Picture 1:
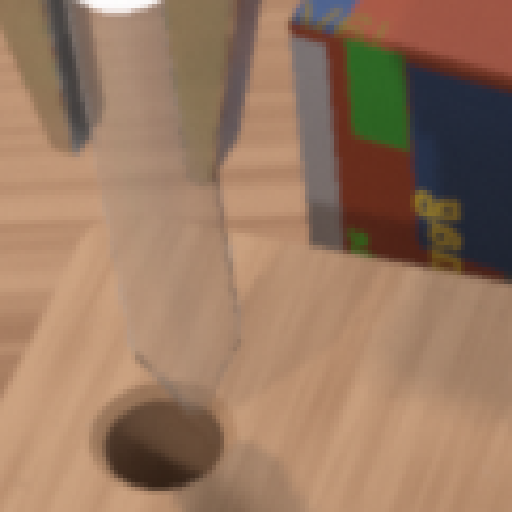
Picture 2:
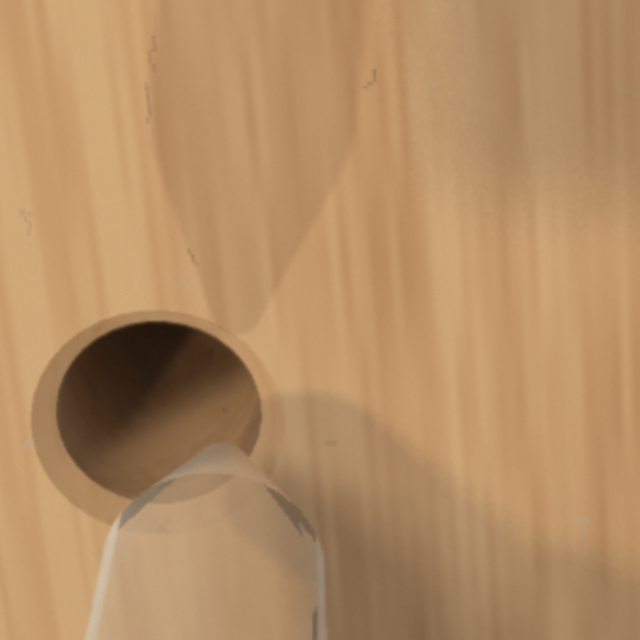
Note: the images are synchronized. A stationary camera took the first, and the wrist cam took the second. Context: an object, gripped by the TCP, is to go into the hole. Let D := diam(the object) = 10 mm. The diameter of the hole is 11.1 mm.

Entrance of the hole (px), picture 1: (162,436)
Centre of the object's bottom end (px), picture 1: (197,402)
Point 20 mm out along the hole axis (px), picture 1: (139,285)
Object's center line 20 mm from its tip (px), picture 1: (170,247)
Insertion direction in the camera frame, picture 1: [0.04, 0.64, 0.77]
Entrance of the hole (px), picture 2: (157,425)
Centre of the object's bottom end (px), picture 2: (223,464)
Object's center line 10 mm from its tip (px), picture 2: (211,583)
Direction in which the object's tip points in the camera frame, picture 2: [0.02, -0.31, 0.95]
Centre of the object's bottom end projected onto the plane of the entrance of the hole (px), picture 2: (225,412)
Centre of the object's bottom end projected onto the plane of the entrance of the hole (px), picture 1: (202,440)

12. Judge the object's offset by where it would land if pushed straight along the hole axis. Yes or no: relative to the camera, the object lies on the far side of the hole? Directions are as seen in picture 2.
No

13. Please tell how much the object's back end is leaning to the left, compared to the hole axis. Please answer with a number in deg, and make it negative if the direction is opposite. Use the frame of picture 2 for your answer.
+1

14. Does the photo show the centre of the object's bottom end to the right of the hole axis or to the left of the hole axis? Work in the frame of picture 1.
Right

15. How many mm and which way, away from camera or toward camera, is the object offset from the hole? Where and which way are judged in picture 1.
1.3 mm toward the camera.

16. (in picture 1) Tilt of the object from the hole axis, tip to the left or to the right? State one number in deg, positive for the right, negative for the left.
+1
